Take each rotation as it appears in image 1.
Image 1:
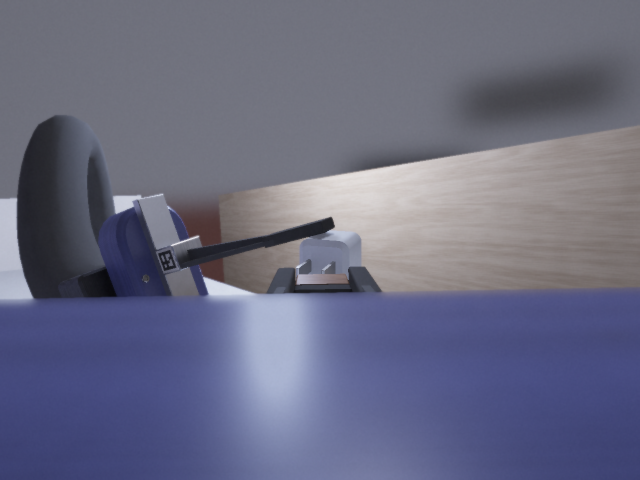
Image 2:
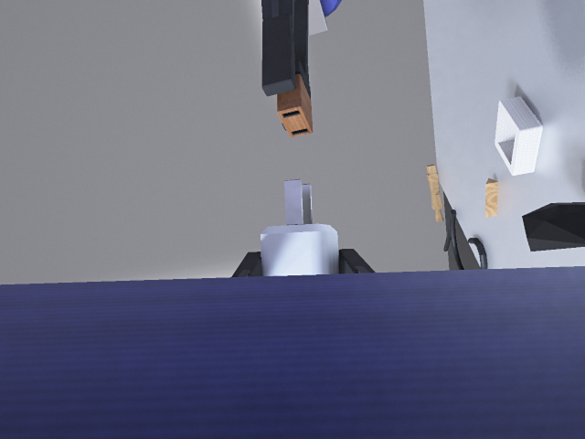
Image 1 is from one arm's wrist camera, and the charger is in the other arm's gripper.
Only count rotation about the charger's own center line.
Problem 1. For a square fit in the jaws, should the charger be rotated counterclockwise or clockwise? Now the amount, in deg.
18.3 degrees counterclockwise
